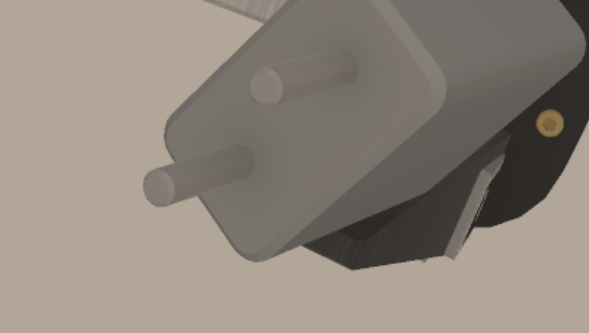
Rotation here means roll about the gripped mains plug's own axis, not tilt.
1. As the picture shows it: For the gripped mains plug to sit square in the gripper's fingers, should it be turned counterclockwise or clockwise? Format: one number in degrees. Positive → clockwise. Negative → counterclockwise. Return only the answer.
-26.4
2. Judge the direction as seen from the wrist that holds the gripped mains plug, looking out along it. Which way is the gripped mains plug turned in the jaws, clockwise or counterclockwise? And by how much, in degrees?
Counterclockwise, 26.4°
